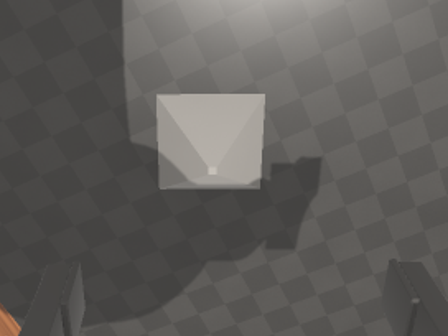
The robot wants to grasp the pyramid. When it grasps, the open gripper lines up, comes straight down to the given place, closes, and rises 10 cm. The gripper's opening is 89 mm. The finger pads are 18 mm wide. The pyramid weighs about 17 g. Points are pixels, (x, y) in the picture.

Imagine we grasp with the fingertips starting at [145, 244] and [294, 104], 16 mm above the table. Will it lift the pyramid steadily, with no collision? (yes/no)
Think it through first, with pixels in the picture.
Way in: clear.
The fingers overlap it by 8 mm from their tips.
They meet a corner or a slope.
That's too steep for friction to hold.
Answer: no
